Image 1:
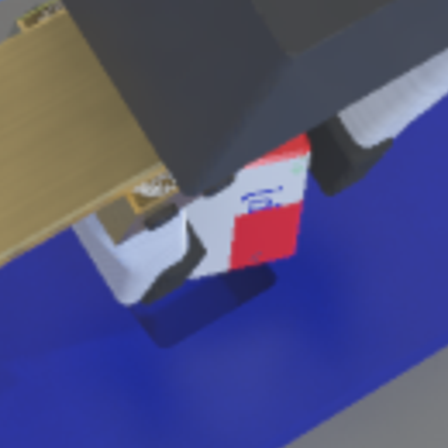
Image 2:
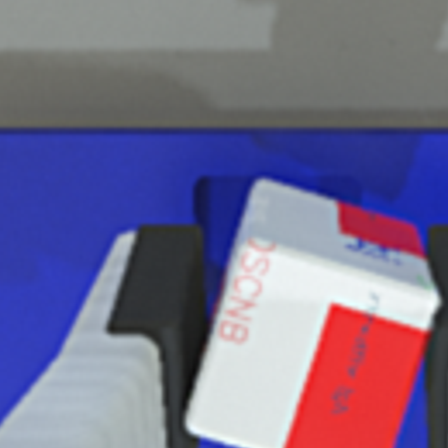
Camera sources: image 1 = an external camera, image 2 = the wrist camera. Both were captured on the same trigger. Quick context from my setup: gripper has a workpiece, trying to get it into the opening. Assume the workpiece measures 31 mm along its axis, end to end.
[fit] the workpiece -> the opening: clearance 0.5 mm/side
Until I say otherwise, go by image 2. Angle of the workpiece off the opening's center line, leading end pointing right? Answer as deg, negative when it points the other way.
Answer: -3
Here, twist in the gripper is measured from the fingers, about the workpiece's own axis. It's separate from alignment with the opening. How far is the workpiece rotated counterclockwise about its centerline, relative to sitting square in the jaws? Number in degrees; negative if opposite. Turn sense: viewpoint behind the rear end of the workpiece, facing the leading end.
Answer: -18
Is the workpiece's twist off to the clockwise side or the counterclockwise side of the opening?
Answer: clockwise
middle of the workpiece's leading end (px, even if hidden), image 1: (210, 213)
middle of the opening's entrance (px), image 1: (181, 263)
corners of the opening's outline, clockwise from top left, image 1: (82, 246), (201, 176), (281, 281), (161, 352)
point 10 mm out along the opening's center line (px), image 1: (182, 232)
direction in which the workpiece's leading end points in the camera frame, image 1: [-0.08, 0.53, 0.84]
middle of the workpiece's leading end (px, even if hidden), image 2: (312, 281)
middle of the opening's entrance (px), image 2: (278, 257)
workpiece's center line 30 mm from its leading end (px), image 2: (313, 362)
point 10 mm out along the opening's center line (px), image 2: (272, 278)
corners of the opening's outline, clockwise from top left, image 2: (193, 175), (361, 175), (362, 339), (195, 339)
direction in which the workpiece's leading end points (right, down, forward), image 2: [-0.05, -0.09, 0.99]
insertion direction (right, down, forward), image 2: [0.00, -0.09, 1.00]
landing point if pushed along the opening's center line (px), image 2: (316, 258)
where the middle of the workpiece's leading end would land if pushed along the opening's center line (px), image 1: (209, 247)
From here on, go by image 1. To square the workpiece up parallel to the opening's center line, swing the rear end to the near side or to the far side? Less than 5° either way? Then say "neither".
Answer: neither
